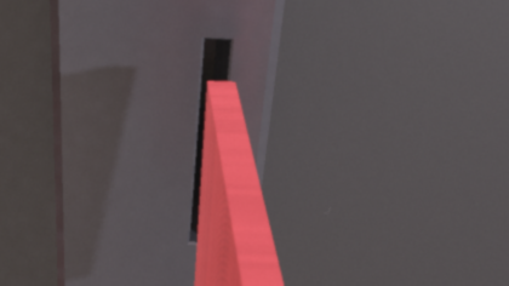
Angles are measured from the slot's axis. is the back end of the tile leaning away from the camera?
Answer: no
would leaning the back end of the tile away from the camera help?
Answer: yes
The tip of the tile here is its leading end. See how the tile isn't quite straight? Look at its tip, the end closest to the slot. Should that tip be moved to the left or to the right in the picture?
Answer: Right
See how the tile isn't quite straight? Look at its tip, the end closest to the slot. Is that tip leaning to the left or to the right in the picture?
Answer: Left
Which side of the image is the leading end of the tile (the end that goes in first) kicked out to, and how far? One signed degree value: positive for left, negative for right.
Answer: 3°
